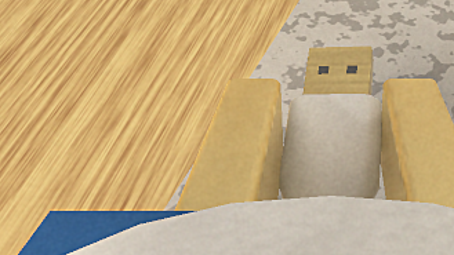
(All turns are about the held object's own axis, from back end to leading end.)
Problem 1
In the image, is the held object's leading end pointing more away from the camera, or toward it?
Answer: Away

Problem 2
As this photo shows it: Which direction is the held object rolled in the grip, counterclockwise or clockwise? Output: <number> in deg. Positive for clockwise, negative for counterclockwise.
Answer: -8

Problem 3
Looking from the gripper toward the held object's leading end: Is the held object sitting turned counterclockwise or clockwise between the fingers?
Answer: Counterclockwise

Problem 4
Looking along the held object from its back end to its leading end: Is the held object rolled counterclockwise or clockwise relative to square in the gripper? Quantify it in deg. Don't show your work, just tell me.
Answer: Counterclockwise, 8°

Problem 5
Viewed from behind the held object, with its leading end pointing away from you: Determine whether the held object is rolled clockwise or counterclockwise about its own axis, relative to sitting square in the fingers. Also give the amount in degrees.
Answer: Counterclockwise, 8°
